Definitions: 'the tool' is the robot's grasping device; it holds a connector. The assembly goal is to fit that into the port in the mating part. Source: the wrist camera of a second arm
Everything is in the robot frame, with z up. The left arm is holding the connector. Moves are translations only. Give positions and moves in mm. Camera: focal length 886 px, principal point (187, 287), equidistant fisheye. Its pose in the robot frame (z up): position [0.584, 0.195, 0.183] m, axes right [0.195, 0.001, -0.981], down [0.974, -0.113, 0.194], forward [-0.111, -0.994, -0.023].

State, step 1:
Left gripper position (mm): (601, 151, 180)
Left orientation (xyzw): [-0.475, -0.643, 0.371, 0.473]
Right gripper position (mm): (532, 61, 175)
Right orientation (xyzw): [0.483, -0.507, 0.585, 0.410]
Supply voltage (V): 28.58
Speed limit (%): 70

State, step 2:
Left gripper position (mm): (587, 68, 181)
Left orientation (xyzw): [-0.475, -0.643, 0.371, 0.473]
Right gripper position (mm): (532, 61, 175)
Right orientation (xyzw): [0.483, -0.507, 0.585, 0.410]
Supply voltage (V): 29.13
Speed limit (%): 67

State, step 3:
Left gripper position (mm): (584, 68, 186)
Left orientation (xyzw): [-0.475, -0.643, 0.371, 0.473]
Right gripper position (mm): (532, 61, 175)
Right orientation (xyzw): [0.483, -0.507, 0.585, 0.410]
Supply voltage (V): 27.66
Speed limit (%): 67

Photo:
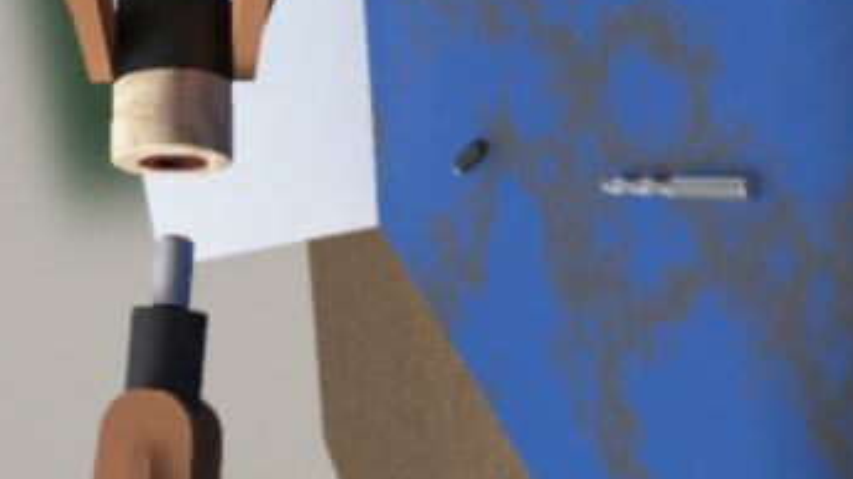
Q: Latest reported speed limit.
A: 67%
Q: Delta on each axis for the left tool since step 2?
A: (-3, 0, 5)
